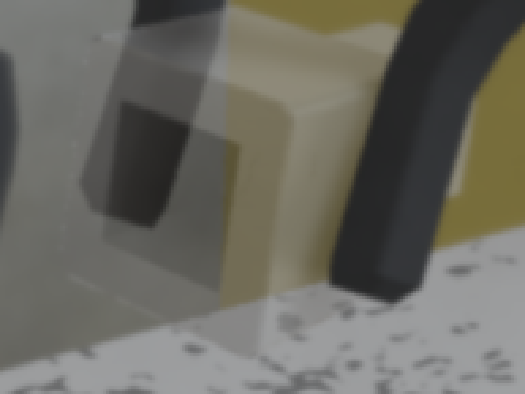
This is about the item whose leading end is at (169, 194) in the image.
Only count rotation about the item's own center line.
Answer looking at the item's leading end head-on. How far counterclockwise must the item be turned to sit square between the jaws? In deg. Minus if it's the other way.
6

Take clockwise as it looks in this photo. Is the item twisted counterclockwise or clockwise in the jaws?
Clockwise
